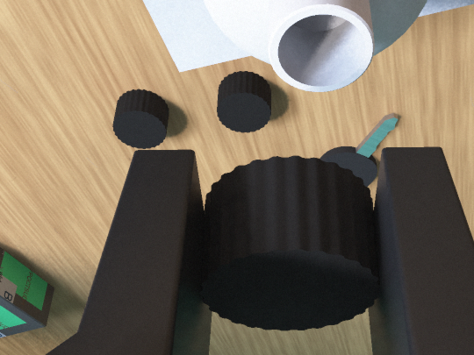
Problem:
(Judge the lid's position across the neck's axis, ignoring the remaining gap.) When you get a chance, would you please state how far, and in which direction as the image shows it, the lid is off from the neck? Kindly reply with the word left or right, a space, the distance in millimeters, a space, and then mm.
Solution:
left 5.2 mm

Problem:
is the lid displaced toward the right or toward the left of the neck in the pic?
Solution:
toward the left

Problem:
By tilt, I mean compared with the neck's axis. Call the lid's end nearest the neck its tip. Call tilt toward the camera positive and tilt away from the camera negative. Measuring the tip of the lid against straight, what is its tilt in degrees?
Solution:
+5°
